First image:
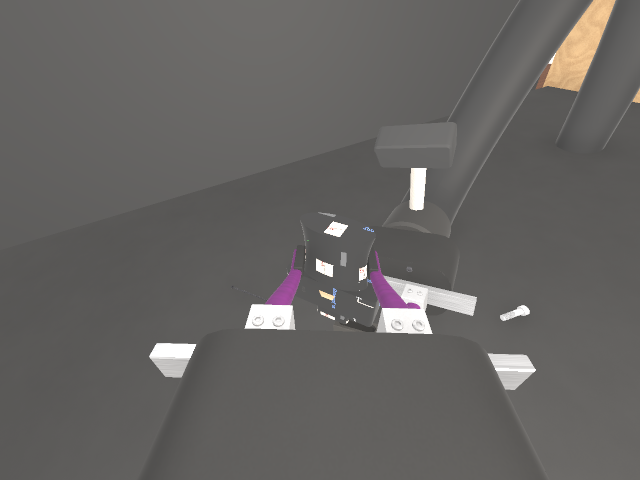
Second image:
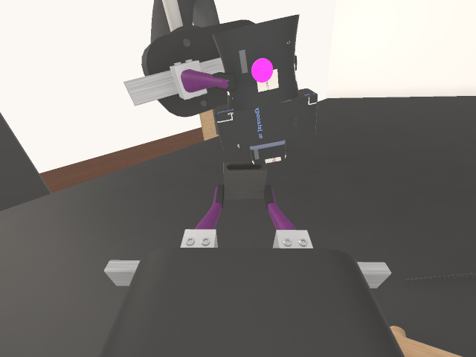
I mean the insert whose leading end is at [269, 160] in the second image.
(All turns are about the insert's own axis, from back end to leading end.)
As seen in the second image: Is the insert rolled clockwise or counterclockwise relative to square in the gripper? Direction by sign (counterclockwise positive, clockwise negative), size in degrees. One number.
-25

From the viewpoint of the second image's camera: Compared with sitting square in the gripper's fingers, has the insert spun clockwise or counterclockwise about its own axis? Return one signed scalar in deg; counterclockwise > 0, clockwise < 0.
-25

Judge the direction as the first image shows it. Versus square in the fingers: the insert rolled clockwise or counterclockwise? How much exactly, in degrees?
25° clockwise

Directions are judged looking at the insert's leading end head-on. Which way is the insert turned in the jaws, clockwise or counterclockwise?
Counterclockwise
